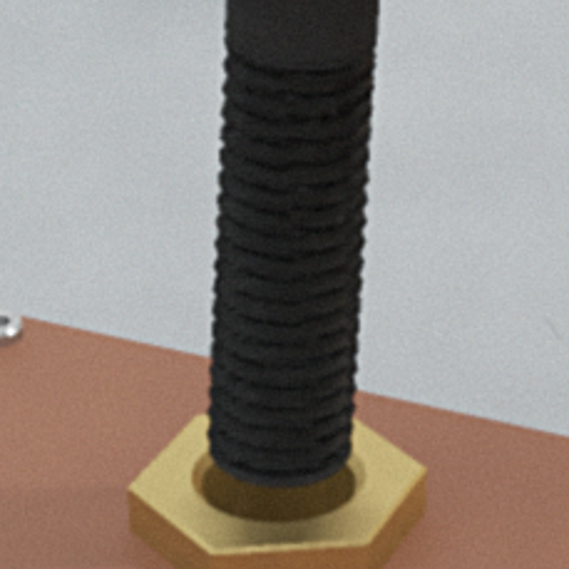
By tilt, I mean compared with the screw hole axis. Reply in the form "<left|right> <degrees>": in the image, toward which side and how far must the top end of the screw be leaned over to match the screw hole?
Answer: left 2.8
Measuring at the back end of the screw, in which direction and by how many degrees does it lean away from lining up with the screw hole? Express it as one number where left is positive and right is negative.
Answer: -2.8°
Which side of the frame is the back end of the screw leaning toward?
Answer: Right
